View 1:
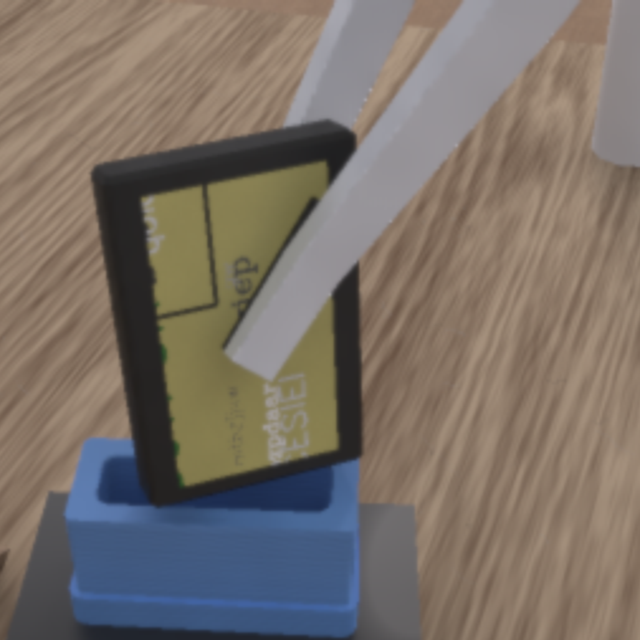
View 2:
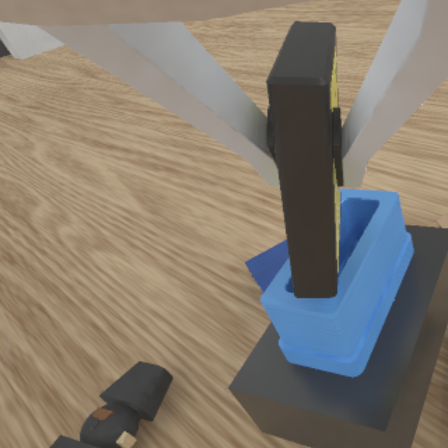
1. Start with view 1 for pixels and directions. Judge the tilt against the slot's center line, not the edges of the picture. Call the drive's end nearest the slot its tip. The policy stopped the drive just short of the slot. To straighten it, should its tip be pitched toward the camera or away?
Its tip should be pitched away from the camera.

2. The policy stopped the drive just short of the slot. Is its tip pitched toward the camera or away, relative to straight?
Its tip is pitched toward the camera.

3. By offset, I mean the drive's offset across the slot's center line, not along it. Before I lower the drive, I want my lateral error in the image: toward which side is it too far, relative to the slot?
The right.

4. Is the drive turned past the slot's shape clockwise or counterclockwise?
counterclockwise

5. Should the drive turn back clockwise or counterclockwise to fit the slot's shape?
clockwise

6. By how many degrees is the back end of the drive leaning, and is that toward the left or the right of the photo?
4°, toward the left.

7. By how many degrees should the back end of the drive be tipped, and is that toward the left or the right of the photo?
4°, toward the right.

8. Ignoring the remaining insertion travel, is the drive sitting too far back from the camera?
No.

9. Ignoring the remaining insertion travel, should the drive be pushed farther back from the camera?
Yes.

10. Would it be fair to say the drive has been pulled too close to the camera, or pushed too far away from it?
pulled
